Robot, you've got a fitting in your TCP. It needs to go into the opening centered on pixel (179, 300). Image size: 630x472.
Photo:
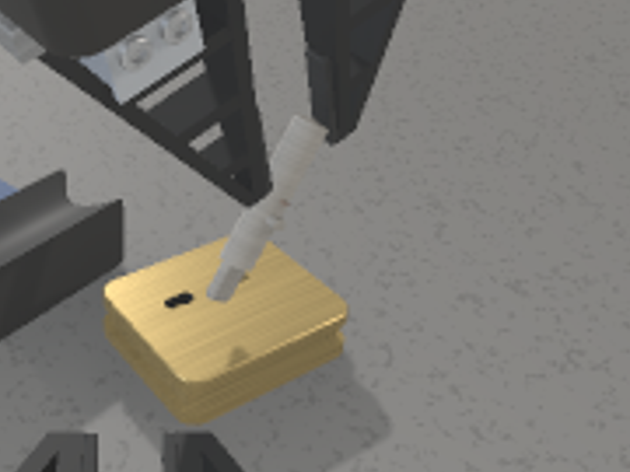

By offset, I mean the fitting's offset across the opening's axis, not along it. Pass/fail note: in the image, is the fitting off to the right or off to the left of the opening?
Off to the right
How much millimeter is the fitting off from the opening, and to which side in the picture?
8 mm to the right
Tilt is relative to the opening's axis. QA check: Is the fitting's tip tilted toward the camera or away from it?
The tip is tilted 18° toward the camera.
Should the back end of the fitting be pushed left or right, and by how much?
Left, 25°
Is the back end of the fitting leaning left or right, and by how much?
Right, 25°
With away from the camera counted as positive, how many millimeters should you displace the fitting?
7 mm
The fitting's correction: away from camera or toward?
Away from the camera.
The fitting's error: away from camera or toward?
Toward the camera.
